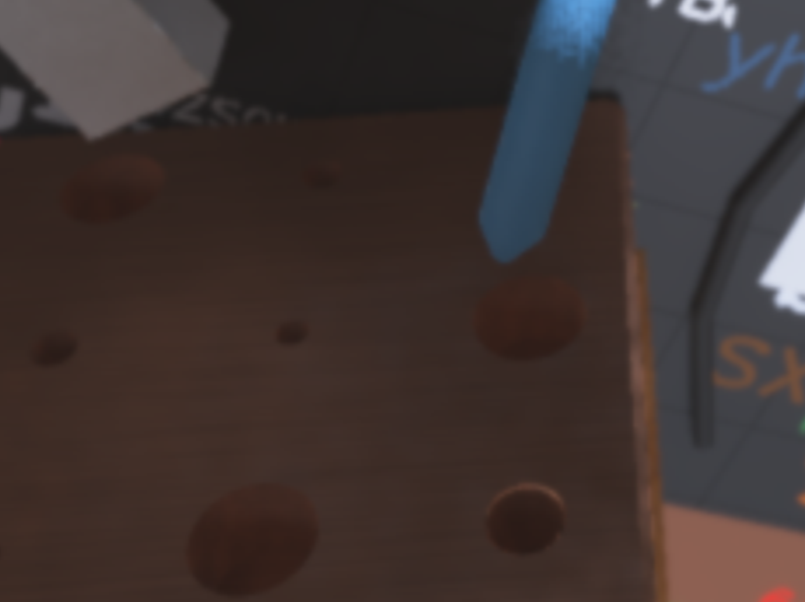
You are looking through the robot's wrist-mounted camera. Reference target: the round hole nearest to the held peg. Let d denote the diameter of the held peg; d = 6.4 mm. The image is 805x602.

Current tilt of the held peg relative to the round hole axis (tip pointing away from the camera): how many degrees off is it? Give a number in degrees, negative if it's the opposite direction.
-6

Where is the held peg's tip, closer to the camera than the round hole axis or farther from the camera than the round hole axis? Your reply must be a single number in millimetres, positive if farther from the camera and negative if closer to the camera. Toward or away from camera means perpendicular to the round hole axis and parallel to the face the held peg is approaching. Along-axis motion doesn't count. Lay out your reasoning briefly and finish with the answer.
Tip at [502, 256], round hole at [525, 518]
Gap along the axis ≈ 27.6 mm
Pushed straight in, it lands at [528, 445]
Its miss has a component of 71.9 px farther from the camera
Scale that way ≈ 8.07 px/mm
Offset = 71.9 / 8.07 = 8.9 mm
Final answer: 8.9

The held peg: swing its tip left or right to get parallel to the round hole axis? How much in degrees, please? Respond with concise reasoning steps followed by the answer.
Tip at [502, 256]
20 mm back along its center line: [554, 77]
If it were straight, that would be at [479, 90]
The difference has a component of 77.2 px right
At about 11.46 px/mm, that's 77.2 / 11.46 = 6.7 mm
Its rear end leans asin(6.7 / 20) = 20° that way, so its tip points left
Final answer: 20° right

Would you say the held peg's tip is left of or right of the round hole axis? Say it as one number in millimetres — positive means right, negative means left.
1.5
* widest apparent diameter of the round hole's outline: 77 px
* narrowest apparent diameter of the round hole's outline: 64 px
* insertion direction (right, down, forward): [0.04, 0.82, 0.58]
